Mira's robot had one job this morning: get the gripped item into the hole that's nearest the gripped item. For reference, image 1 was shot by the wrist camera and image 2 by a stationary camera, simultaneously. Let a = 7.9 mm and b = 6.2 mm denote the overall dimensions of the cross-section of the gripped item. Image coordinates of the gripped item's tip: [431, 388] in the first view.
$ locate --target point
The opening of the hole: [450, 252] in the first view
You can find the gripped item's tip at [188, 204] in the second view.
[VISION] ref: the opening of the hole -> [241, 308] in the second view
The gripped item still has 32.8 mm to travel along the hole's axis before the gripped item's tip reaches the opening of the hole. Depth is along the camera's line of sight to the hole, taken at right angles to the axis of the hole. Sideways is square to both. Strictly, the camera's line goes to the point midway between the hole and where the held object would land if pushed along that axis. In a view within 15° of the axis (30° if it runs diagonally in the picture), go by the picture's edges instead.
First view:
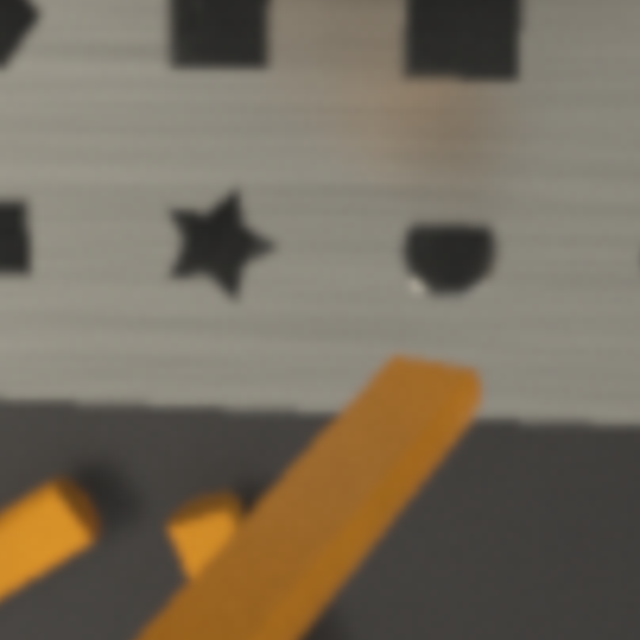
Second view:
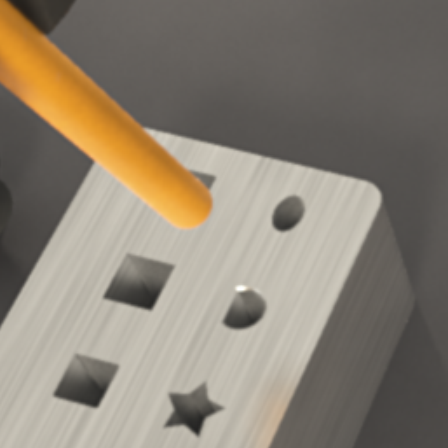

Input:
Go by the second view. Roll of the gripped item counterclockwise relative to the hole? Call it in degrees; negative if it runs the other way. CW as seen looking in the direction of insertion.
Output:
-2

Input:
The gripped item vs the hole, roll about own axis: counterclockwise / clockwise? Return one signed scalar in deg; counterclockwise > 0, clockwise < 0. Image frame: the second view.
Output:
-2

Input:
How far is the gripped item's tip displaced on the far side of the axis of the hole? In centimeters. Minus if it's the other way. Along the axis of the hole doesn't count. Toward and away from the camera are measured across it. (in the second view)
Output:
0.00

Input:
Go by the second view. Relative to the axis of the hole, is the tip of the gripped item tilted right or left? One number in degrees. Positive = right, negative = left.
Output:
10

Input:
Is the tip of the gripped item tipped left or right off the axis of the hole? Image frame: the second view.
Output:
Right

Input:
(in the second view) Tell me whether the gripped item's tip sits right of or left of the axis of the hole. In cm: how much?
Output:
0.01 cm left

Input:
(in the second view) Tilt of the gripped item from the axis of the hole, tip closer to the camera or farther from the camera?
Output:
Farther

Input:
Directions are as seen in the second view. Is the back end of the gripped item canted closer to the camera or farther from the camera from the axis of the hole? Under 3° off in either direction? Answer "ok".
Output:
Closer
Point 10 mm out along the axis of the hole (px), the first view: [445, 290]
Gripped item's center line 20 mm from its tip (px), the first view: [344, 491]
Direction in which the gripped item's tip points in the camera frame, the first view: [0.43, -0.48, 0.76]
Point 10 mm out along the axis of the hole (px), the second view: [226, 278]
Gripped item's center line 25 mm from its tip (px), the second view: [126, 150]
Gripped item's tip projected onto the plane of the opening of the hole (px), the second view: [241, 308]
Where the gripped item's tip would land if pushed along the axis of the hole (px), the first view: [449, 251]

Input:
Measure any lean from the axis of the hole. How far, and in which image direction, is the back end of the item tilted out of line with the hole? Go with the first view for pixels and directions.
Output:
15° to the left

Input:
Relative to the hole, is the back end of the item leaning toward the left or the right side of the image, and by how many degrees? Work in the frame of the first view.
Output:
Toward the left side, 15 degrees
